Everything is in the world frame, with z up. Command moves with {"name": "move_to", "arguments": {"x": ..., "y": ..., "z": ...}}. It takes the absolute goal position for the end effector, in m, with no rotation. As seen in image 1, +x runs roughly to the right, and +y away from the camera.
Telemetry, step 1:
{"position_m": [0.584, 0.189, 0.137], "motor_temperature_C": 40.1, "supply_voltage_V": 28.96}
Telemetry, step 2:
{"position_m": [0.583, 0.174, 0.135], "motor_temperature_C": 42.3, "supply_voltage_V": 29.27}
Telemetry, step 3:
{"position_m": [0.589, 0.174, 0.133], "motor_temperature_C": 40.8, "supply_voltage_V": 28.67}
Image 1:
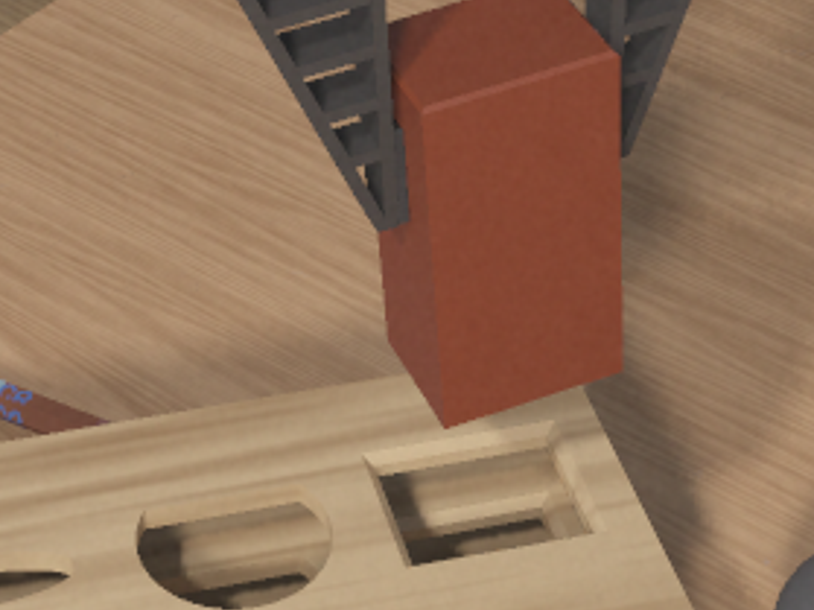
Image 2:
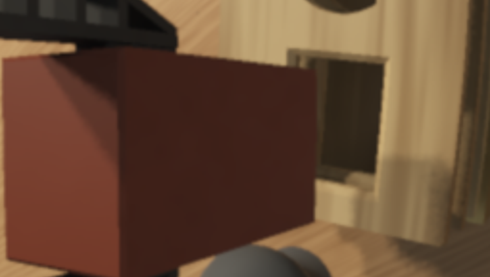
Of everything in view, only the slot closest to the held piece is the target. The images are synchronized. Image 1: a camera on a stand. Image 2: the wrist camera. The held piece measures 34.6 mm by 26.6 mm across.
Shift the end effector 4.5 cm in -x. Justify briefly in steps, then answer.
Now at [0.589, 0.174, 0.133]
Move by [-0.045, 0.000, 0.000]
x: 0.589 - 0.045 = 0.544
y: 0.174 + 0.000 = 0.174
z: 0.133 + 0.000 = 0.133
=> {"name": "move_to", "arguments": {"x": 0.544, "y": 0.174, "z": 0.133}}
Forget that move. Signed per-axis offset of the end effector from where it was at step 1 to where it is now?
[0.005, -0.015, -0.004]
